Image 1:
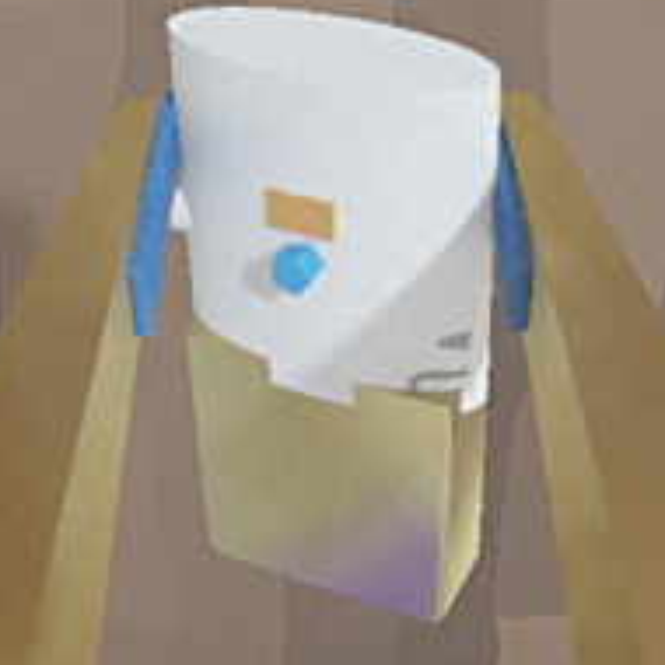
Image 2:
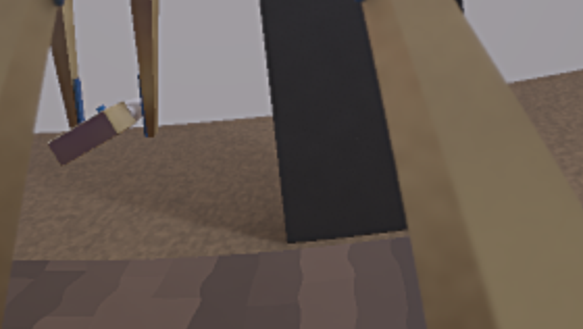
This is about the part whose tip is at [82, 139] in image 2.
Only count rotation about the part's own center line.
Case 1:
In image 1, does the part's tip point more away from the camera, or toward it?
away
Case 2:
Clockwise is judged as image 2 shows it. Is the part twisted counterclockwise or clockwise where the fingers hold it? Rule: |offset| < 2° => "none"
counterclockwise
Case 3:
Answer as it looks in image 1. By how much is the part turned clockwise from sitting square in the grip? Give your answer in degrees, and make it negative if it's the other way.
26
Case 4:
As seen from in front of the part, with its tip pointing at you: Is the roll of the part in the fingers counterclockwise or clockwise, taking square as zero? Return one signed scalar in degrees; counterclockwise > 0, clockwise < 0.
26
